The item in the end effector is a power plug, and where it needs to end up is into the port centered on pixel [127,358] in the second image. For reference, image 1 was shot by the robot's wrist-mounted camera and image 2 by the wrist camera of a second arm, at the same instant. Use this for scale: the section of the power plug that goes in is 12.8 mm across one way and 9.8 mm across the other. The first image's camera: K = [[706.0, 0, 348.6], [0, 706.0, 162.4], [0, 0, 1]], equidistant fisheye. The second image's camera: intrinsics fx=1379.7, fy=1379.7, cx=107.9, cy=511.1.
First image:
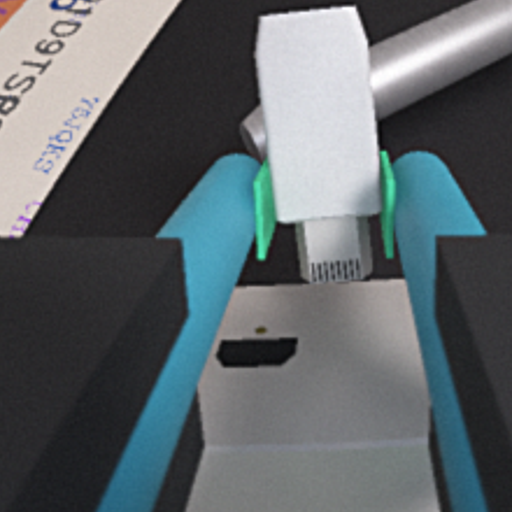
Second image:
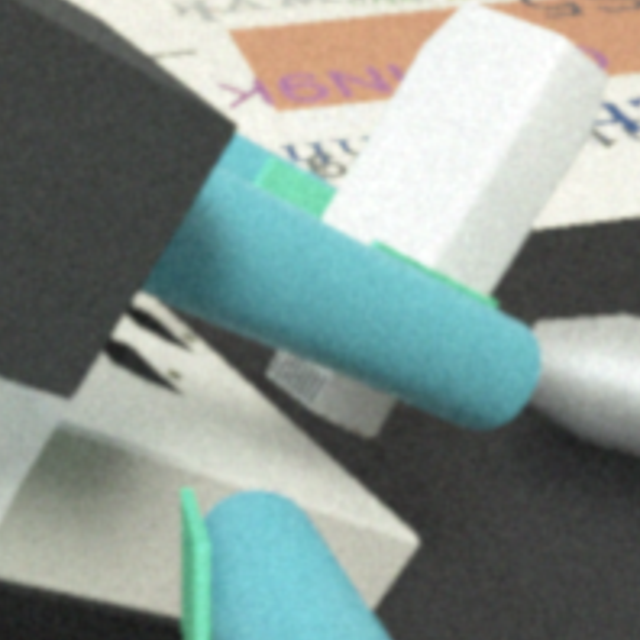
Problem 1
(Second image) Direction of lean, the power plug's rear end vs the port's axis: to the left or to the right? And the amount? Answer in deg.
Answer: Left, 1°
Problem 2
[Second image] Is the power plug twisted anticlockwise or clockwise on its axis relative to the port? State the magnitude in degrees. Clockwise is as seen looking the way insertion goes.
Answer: 0°
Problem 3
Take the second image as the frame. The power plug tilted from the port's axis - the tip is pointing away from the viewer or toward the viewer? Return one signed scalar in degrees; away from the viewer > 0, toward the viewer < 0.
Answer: -2
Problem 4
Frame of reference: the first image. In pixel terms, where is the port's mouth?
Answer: (255, 352)
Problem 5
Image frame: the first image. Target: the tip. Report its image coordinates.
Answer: (337, 272)
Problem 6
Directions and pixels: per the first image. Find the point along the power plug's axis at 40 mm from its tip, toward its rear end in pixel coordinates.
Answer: (312, 49)
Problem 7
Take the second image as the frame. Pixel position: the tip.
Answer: (314, 402)
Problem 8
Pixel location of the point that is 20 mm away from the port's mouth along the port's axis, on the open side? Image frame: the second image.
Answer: (215, 210)
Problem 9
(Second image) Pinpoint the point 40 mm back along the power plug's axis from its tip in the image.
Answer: (503, 94)
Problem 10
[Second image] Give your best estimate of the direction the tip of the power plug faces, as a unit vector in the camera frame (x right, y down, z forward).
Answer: [-0.48, 0.83, 0.27]
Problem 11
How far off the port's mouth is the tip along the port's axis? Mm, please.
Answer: 7 mm
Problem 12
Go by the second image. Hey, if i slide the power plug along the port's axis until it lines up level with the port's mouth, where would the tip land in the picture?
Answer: (283, 450)
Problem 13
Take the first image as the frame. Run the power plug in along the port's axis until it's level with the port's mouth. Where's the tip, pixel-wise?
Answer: (339, 307)
